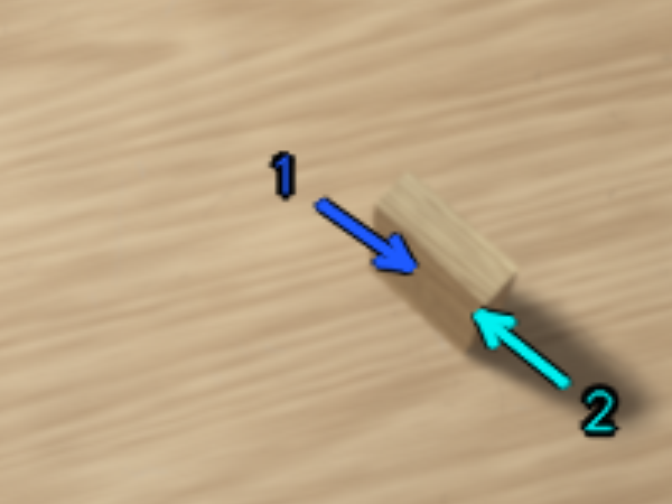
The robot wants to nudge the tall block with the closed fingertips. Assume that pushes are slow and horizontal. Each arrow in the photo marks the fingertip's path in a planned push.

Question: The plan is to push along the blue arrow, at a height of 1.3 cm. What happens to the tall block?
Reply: It slides along with almost no turn.
